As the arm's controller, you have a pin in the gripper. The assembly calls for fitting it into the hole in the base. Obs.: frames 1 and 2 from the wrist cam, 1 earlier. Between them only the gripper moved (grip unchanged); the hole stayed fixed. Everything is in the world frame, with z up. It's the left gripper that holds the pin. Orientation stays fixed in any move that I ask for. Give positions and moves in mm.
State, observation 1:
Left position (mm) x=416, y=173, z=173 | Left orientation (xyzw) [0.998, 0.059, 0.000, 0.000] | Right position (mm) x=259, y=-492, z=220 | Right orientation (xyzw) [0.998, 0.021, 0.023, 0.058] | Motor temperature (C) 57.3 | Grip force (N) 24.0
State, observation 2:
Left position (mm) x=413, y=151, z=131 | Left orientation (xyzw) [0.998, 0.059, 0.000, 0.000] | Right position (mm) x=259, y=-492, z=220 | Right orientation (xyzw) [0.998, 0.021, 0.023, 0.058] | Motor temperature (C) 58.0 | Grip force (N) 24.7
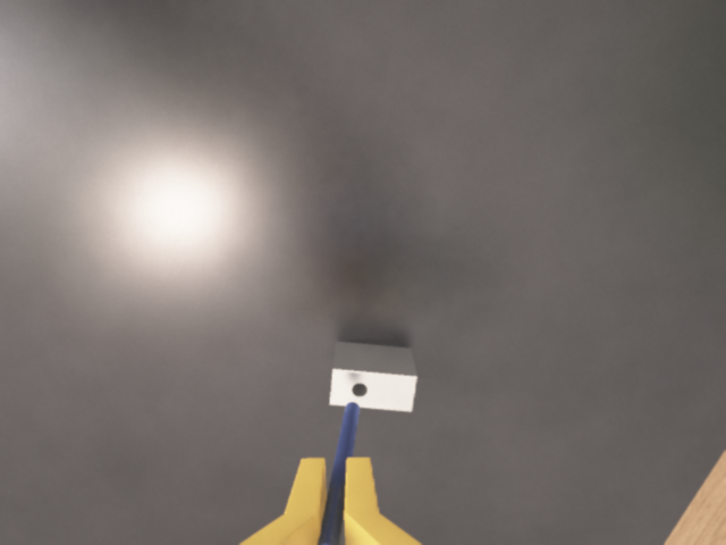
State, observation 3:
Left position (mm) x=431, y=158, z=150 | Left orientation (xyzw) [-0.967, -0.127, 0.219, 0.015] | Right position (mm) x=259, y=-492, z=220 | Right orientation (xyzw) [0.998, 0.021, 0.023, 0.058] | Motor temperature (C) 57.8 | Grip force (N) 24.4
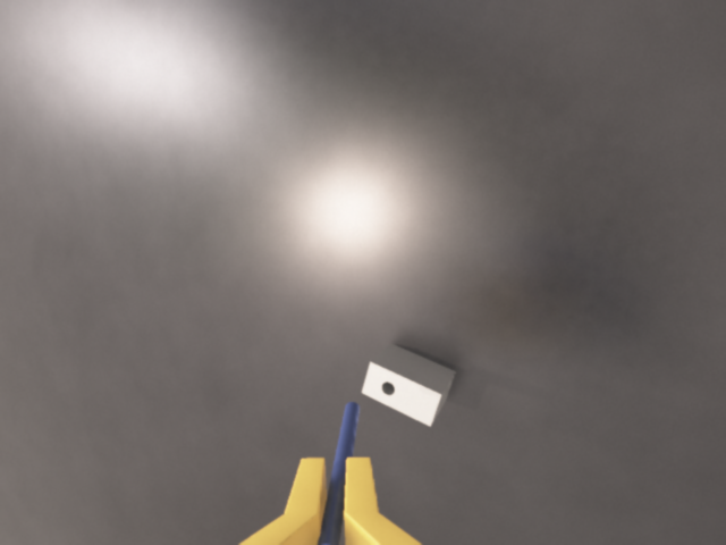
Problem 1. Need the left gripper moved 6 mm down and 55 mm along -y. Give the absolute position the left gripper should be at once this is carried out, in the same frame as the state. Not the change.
x=431, y=103, z=144
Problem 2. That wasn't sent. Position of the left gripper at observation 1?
x=416, y=173, z=173
